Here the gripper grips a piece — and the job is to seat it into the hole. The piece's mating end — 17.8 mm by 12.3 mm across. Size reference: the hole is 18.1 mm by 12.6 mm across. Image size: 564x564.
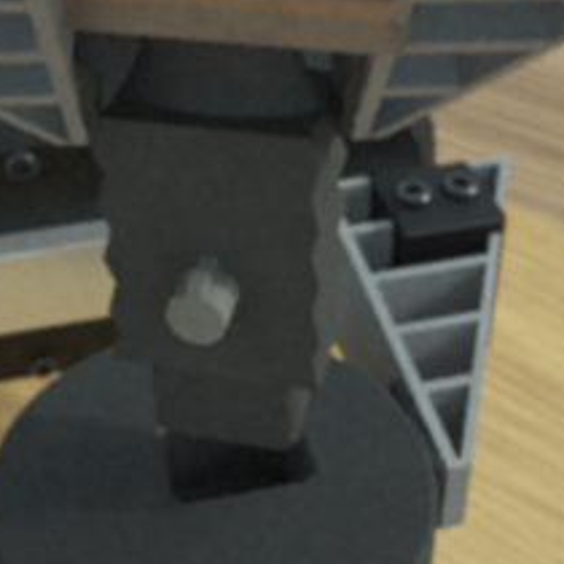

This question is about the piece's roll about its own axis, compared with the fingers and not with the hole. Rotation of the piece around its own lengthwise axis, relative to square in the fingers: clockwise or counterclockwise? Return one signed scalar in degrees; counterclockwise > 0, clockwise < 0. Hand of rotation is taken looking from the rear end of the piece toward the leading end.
-16.5
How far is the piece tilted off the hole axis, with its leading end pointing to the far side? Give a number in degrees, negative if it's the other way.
-1.4
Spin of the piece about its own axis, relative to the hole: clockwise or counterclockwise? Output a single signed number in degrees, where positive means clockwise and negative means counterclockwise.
29.2
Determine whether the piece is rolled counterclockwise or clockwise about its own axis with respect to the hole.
clockwise
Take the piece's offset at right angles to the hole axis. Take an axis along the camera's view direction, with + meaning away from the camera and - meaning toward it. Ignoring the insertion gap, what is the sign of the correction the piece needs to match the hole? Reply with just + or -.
+
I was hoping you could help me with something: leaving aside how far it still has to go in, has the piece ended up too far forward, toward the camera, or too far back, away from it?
forward
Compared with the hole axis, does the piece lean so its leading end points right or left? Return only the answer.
right
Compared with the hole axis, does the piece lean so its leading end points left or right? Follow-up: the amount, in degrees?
right, 1.6 deg
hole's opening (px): [233, 451]
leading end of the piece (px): [235, 407]
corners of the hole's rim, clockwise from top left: [155, 429], [286, 405], [314, 474], [175, 502]
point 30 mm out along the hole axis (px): [231, 268]
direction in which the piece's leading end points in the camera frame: [0.05, 0.88, 0.47]
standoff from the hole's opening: 9.6 mm
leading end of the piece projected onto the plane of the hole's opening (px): [236, 462]
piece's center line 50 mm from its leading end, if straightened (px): [232, 53]
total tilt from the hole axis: 2.1 deg
